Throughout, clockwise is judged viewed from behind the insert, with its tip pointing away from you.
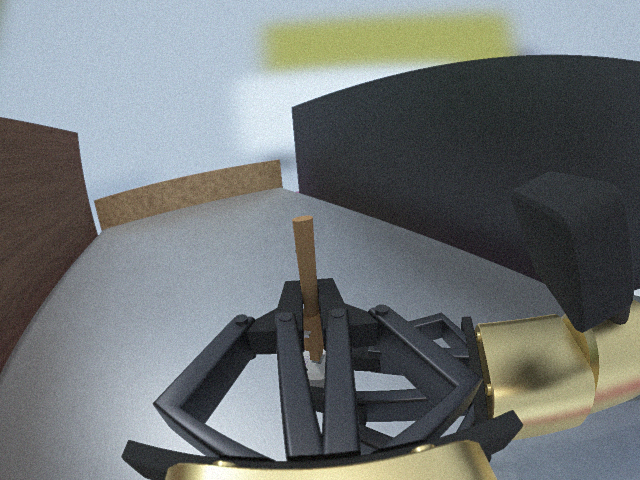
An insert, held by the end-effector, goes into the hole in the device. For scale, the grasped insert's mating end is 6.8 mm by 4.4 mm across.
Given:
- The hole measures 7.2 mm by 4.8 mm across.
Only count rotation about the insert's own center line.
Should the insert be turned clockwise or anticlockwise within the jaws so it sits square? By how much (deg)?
21.6° anticlockwise
